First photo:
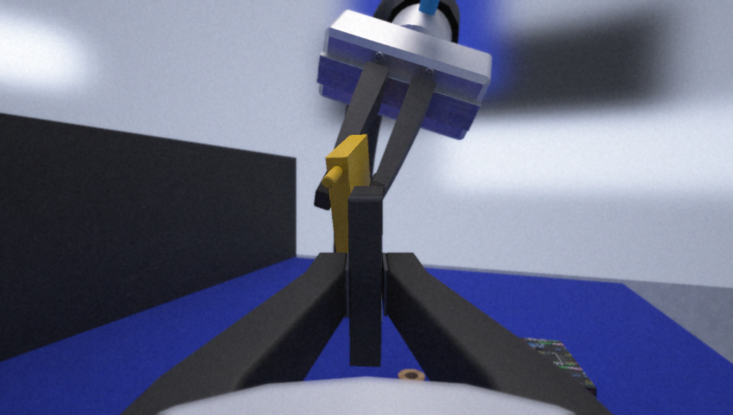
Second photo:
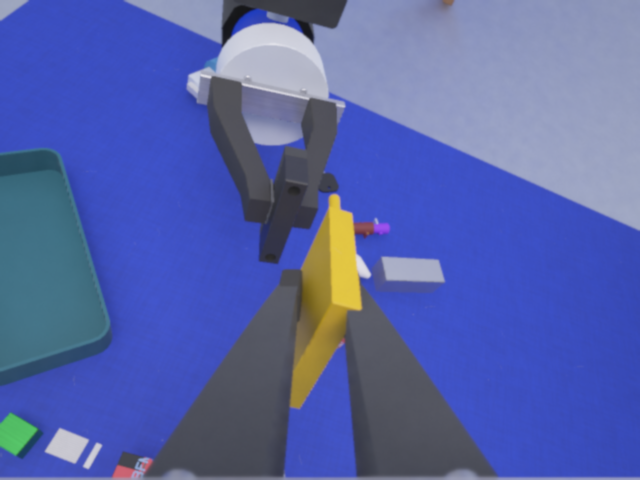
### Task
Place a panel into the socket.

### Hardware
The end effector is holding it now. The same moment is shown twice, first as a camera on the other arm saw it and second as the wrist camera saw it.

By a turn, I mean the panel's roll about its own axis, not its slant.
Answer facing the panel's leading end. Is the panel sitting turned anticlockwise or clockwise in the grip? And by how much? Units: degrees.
20 degrees anticlockwise
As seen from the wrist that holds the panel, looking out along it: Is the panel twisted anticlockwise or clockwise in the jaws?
Clockwise
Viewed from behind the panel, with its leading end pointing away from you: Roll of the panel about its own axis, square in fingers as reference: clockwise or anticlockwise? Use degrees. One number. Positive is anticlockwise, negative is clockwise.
-20
